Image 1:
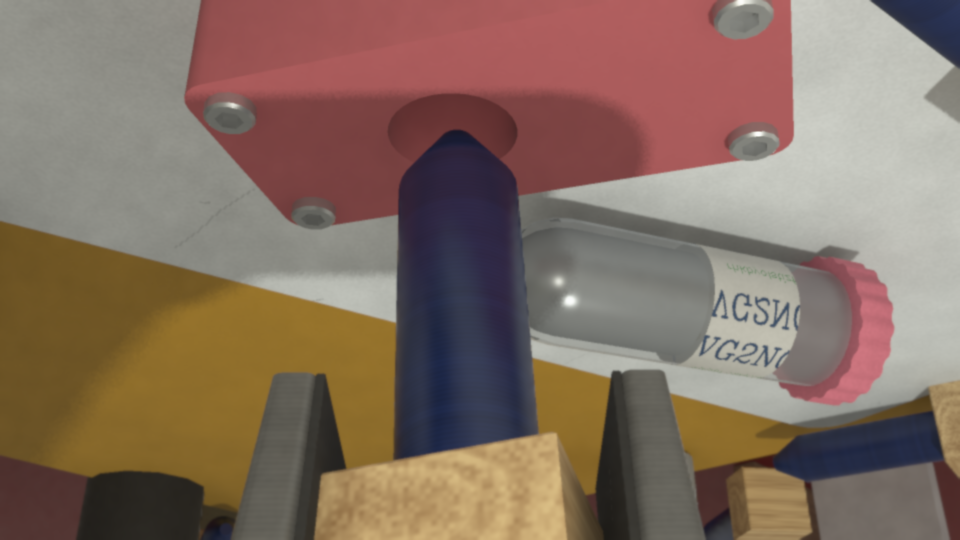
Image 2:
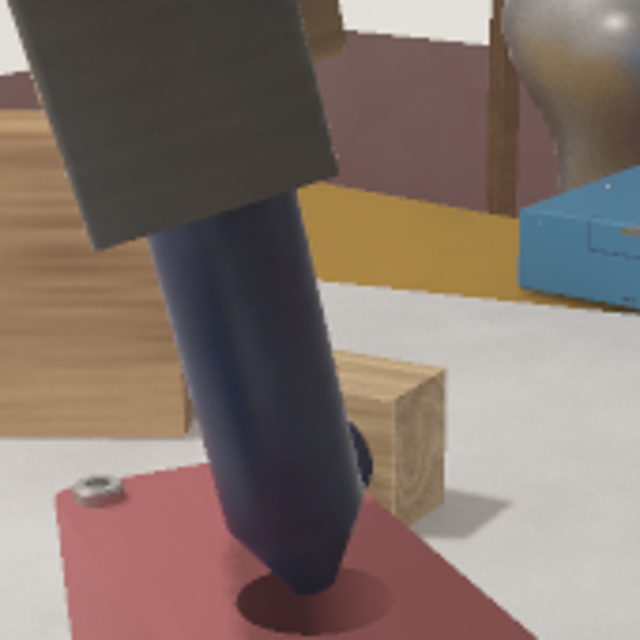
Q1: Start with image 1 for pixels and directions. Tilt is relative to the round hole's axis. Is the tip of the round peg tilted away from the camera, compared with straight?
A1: Yes

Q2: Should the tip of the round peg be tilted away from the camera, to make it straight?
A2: No

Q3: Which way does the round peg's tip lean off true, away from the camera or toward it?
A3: Away

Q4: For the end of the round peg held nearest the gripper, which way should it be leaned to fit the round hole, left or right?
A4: left
